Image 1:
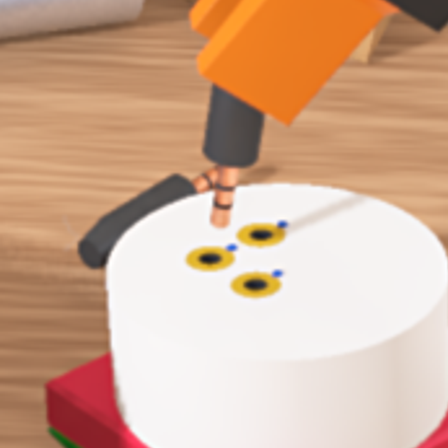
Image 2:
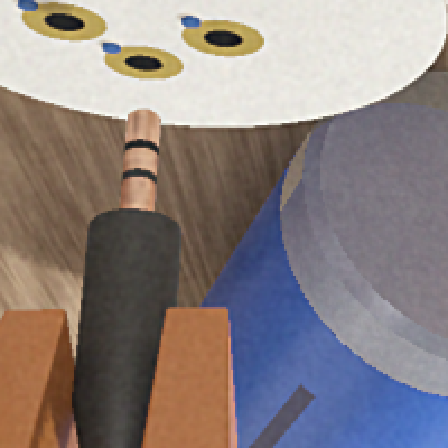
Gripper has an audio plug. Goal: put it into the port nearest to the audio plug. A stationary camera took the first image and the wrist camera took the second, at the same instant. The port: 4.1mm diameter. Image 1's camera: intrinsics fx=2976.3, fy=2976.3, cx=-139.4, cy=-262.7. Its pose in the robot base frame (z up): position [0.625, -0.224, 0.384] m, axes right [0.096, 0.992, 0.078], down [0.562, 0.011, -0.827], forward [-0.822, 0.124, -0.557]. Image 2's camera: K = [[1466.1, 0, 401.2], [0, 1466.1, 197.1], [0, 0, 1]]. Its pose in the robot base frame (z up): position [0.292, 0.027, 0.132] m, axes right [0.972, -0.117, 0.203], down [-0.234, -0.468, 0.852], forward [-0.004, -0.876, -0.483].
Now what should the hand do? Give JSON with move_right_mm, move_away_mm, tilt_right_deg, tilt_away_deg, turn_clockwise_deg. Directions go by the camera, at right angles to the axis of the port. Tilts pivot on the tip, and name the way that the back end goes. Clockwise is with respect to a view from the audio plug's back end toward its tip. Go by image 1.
{"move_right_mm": -1.8, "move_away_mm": 0.8, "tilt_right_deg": -10, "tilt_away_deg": 2, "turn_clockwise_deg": 0}
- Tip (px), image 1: (219, 225)
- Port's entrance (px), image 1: (210, 258)
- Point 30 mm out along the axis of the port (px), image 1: (201, 99)
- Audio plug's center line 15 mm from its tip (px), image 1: (231, 148)
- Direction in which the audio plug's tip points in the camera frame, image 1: [-0.08, 0.91, 0.40]
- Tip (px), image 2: (144, 114)
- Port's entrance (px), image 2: (143, 63)
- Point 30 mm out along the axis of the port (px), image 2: (116, 331)
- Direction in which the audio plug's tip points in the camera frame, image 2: [-0.02, -0.87, 0.50]
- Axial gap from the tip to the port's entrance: 7 mm
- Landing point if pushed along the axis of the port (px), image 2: (150, 56)
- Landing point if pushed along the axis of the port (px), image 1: (221, 261)
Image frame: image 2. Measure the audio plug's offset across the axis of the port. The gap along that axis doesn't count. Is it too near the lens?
Yes
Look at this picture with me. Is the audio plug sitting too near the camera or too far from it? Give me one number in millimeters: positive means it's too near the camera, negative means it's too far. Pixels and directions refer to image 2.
+2 mm
